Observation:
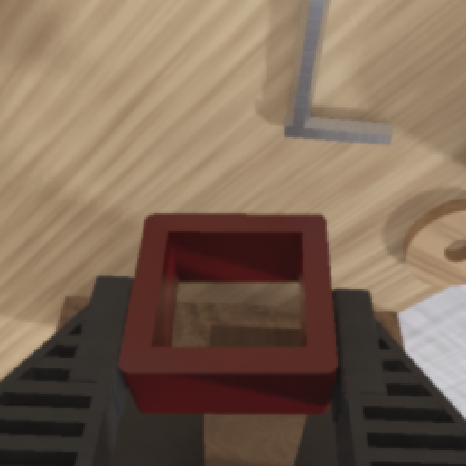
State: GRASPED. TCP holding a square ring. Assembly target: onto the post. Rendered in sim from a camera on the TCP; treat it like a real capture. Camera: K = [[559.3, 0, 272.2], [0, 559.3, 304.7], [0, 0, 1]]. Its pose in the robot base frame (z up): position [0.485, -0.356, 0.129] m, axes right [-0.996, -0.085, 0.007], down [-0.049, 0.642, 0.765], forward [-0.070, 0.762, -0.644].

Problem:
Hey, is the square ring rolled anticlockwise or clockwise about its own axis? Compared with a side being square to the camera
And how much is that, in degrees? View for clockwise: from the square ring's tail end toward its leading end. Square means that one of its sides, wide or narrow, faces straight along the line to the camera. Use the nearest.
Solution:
Clockwise, 6°

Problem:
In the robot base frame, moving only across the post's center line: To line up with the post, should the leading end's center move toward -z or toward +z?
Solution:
+z

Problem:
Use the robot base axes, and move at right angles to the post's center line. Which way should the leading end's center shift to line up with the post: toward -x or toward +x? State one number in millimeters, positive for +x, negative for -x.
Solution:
-4.7

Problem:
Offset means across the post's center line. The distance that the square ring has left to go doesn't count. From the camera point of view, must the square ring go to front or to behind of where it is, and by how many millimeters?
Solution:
To front, 4.4 mm

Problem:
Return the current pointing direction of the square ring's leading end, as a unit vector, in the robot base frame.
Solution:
[-0.08, 0.99, -0.08]

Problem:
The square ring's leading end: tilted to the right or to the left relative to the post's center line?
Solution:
Right

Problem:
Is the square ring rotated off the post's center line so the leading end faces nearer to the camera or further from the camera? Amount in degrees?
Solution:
Further, 5°

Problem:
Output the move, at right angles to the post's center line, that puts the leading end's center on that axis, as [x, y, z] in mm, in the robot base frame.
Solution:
[-4.7, 0.0, 4.6]

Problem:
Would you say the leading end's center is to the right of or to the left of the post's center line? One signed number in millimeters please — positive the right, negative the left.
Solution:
-4.9
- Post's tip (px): (256, 366)
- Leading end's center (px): (236, 333)
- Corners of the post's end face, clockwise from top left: (210, 325), (303, 329), (308, 411), (203, 407)
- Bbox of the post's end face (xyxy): [203, 325, 308, 411]
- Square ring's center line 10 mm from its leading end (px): (234, 306)
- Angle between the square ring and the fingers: 86°
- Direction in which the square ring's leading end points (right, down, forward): [0.00, 0.58, 0.81]
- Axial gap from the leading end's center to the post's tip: 5.3 mm
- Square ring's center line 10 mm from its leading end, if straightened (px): (238, 303)
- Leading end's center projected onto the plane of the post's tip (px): (235, 347)
